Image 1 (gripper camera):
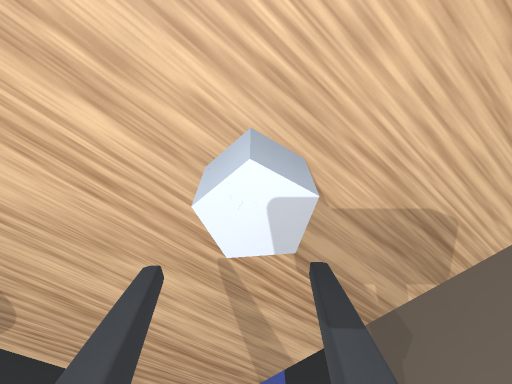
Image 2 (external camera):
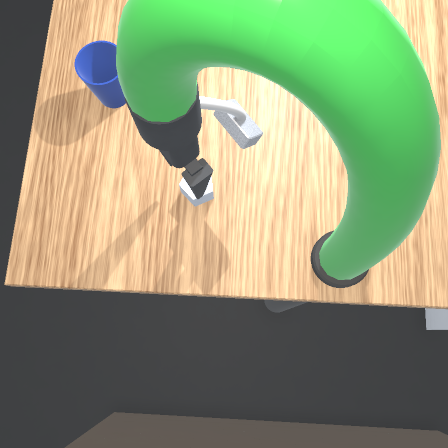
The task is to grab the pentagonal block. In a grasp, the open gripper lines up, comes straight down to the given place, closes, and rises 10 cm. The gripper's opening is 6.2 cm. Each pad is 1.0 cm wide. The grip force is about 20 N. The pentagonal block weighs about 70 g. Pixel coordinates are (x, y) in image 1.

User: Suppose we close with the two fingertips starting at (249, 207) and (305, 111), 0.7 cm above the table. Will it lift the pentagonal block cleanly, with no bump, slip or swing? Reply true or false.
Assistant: false
